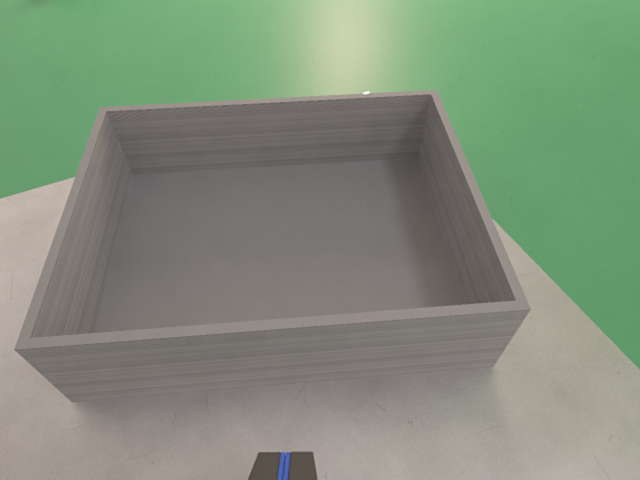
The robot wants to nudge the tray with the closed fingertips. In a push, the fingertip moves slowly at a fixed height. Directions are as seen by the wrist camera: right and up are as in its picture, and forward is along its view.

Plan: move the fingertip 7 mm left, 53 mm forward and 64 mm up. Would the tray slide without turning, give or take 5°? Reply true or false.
true

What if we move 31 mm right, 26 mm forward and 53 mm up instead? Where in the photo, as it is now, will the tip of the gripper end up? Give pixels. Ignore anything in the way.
(379, 278)

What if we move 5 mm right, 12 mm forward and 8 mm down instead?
(305, 472)

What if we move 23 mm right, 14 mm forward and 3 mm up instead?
(359, 437)

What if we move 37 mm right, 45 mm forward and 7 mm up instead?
(389, 393)
